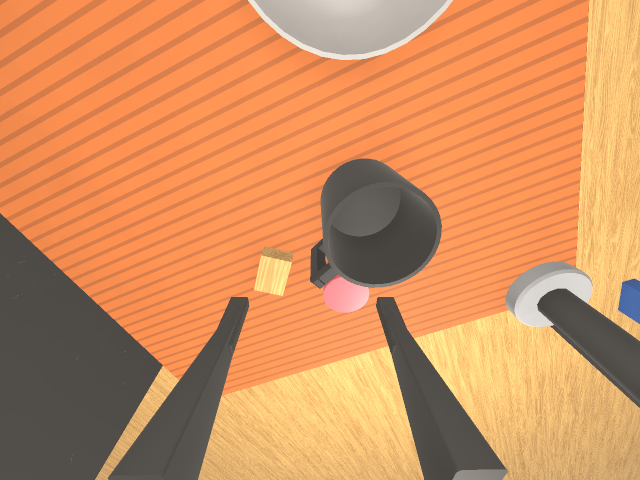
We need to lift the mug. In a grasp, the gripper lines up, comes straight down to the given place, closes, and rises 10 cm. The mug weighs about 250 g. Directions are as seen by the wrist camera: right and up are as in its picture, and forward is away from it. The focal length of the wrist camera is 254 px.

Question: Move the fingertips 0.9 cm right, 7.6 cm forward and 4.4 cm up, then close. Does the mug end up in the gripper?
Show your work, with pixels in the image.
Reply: Open fingertips: (285, 226) and (366, 226)
Their height above the table: 6.3 cm
Way in: clear.
The fingers overlap it by 2.9 cm from their tips.
Width at the pads: 0.3 cm
Once gripped, the pads press on it head-on.
Weight: about 250 g
Center of mass: (363, 218), 3.7 cm horizontally from the middle of where it's gripped
The pads can hold that.
Answer: Yes

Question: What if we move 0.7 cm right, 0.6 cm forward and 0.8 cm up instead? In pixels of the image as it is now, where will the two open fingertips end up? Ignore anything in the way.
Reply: (263, 284) and (385, 284)

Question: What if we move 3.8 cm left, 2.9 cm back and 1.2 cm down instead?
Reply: (139, 346) and (302, 345)

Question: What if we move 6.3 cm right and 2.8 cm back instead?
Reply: (380, 317) and (538, 317)

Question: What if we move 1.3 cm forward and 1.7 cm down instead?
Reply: (255, 326) and (371, 325)

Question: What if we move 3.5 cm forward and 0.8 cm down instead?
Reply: (263, 301) and (364, 301)

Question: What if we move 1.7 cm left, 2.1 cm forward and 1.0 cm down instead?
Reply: (231, 310) and (341, 310)

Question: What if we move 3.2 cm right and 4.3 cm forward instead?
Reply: (311, 286) and (407, 286)

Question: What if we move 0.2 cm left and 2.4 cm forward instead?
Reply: (256, 292) and (365, 292)
